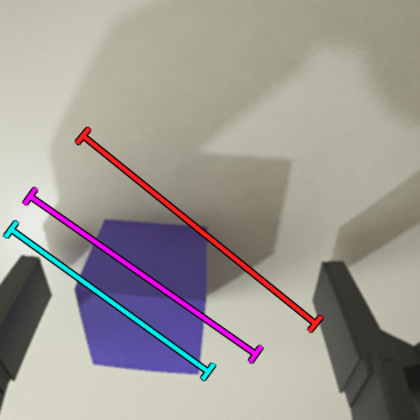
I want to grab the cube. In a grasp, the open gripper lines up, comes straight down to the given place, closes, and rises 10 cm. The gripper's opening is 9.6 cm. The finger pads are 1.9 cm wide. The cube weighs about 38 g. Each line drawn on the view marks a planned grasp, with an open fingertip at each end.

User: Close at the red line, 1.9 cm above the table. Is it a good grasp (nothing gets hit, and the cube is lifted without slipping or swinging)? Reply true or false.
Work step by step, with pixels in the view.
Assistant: Open fingertips: [83, 135] and [315, 323]
Way in: clear.
The fingers overlap it by 1.6 cm from their tips.
They meet a corner or a slope.
That's too steep for friction to hold.
Answer: false
